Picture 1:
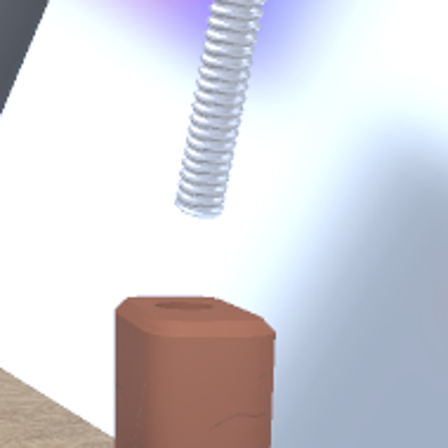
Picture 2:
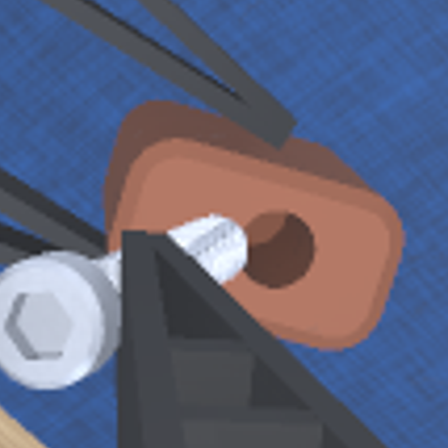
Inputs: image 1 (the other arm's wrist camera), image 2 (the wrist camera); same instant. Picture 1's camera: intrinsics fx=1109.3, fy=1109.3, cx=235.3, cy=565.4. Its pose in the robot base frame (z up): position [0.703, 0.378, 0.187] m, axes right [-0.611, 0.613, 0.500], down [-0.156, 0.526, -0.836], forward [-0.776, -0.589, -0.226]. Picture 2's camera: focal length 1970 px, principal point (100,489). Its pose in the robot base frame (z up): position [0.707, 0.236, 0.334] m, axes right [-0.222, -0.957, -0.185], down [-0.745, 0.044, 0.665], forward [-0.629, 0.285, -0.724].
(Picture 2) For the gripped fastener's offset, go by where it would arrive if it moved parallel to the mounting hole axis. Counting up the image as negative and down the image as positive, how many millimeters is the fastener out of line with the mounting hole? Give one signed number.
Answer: -2.1 mm
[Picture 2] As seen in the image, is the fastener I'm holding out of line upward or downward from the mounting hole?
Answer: upward
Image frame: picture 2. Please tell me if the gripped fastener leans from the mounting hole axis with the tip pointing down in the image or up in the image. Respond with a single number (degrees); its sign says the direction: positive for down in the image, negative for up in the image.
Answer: 1
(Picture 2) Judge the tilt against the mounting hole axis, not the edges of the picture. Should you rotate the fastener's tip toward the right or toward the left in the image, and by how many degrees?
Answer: Toward the left, 21°
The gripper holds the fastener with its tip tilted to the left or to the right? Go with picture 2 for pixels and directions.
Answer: The tip is tilted to the right.
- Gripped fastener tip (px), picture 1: (198,208)
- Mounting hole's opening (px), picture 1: (184,305)
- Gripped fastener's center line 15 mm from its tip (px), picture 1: (223,77)
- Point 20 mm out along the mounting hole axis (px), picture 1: (186,137)
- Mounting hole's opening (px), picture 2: (276,249)
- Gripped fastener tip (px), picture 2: (217,247)
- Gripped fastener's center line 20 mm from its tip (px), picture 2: (144,279)
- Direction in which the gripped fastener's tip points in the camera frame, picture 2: [0.35, -0.24, 0.91]
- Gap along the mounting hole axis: 1.21 cm
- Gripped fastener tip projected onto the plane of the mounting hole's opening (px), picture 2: (209,227)
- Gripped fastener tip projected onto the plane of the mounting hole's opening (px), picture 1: (196,313)
